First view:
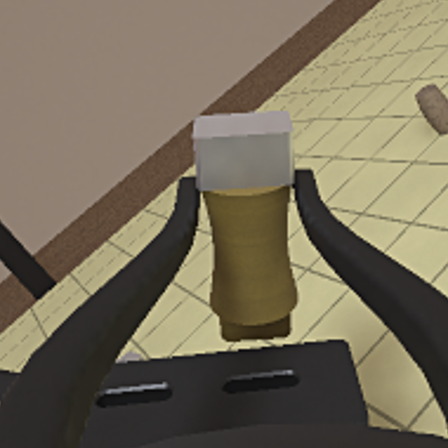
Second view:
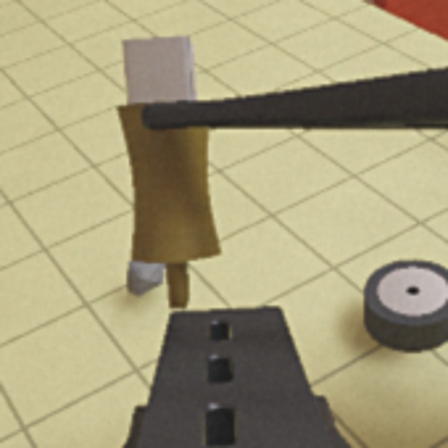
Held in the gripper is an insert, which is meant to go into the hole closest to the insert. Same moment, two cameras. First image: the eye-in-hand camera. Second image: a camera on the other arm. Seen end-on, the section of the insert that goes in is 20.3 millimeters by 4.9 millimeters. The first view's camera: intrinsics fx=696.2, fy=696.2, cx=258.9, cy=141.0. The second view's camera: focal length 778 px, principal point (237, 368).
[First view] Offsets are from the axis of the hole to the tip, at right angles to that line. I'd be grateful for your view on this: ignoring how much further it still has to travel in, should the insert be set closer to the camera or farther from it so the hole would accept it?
closer
